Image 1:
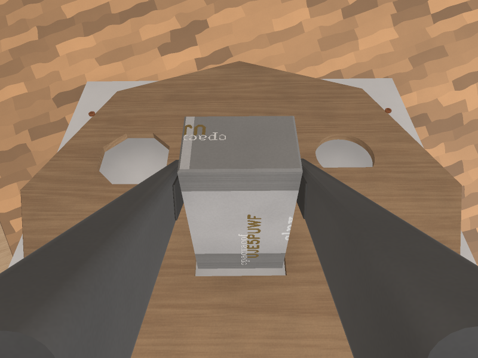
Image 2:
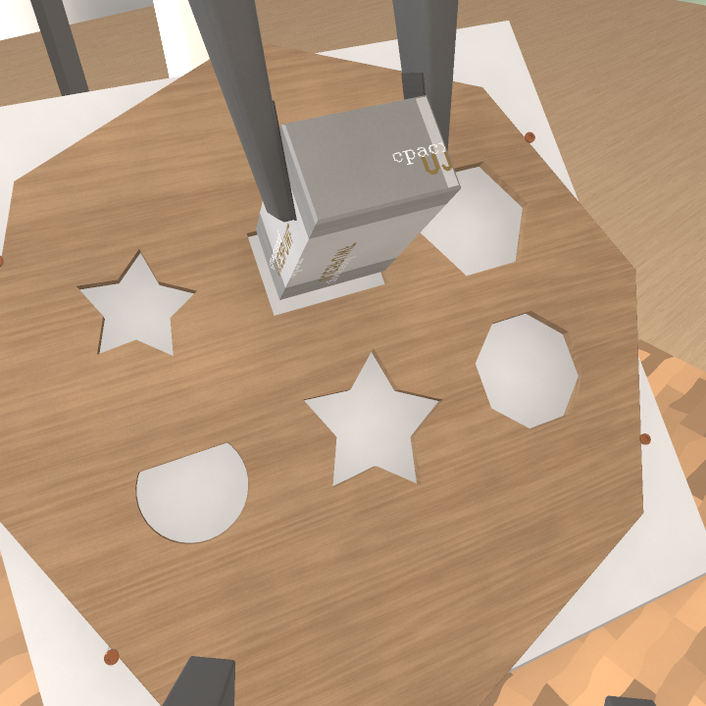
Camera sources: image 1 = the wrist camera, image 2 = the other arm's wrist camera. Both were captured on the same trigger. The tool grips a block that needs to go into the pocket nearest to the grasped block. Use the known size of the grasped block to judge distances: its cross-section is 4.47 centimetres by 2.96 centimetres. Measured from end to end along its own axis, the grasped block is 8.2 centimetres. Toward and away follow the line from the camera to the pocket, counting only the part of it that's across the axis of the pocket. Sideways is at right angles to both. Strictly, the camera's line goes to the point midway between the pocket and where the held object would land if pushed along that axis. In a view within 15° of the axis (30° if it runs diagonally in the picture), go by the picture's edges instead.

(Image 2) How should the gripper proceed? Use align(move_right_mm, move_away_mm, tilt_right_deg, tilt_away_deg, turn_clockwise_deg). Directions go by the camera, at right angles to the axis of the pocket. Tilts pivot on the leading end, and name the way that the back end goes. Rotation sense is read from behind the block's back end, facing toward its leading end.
align(0.9, -0.9, 0, 0, 0)
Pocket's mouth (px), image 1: (240, 246)
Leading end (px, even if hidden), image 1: (239, 244)
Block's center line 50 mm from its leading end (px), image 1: (239, 190)
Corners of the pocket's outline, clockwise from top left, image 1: (198, 221), (281, 220), (286, 275), (194, 276)
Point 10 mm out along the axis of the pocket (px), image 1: (240, 238)
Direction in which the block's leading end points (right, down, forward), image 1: [0.00, 0.62, 0.78]
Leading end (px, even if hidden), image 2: (320, 251)
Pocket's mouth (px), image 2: (319, 258)
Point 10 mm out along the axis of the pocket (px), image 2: (324, 250)
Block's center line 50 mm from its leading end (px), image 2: (348, 201)
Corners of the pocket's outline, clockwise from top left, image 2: (246, 233), (361, 205), (389, 282), (274, 315)
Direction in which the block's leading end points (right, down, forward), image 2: [-0.23, 0.18, 0.96]
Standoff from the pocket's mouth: 5.4 mm
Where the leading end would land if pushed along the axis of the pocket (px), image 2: (318, 255)
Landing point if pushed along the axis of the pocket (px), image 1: (240, 248)

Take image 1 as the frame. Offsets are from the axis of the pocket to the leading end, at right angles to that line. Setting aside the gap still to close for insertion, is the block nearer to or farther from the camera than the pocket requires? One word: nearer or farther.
nearer

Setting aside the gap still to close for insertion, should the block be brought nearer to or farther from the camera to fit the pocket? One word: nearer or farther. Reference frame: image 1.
farther
